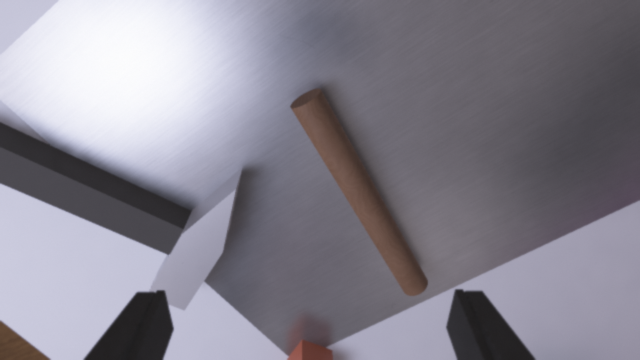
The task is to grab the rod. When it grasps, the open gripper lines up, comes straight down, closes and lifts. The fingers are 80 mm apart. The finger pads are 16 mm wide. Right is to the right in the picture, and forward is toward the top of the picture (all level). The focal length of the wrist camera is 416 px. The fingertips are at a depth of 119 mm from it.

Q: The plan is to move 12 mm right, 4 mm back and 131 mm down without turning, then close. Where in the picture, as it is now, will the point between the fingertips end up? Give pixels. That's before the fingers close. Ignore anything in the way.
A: [332, 135]

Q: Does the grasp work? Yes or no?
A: No

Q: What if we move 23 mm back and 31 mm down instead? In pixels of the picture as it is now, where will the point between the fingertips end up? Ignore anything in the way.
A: [311, 290]

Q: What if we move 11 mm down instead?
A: [311, 280]

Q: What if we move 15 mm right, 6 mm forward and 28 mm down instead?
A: [354, 231]

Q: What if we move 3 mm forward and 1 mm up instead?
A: [310, 301]

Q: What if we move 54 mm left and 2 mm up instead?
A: [117, 316]

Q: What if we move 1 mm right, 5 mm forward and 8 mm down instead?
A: [312, 275]

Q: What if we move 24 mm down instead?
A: [311, 253]
